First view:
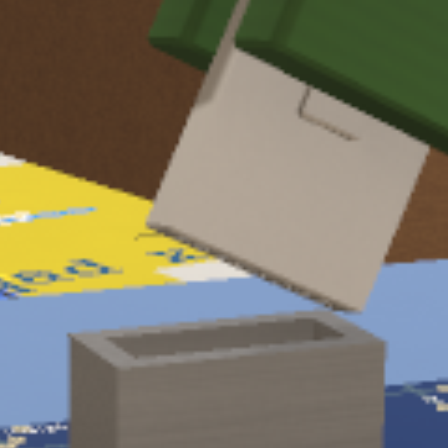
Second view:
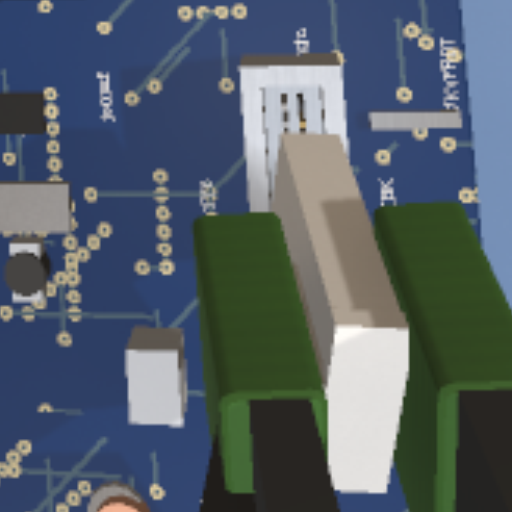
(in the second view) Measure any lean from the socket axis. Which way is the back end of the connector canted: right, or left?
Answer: It's canted right.
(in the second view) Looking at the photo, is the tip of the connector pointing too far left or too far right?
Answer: It's pointing too far left.
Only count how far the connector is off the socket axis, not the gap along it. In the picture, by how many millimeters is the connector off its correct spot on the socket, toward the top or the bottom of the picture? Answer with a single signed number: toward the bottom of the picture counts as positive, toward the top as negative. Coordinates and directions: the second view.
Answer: +2 mm
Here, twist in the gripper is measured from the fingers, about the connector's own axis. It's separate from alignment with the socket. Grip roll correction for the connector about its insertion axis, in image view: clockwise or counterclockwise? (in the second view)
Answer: counterclockwise
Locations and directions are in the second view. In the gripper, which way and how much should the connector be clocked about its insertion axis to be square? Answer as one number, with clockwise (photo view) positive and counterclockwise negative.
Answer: -7°
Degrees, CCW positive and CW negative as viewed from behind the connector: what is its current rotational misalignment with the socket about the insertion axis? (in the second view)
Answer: -7°
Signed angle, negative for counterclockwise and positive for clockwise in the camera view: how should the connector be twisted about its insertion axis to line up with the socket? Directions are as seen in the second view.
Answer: -7°
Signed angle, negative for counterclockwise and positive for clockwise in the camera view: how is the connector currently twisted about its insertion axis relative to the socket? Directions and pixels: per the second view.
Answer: 7°
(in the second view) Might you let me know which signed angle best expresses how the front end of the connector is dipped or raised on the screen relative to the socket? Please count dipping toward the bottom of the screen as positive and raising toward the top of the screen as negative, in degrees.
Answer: -27°
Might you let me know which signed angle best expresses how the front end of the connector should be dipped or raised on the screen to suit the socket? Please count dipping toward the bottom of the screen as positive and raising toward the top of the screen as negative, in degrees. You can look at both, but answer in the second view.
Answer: +27°
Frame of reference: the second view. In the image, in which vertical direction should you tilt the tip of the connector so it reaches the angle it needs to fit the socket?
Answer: Down
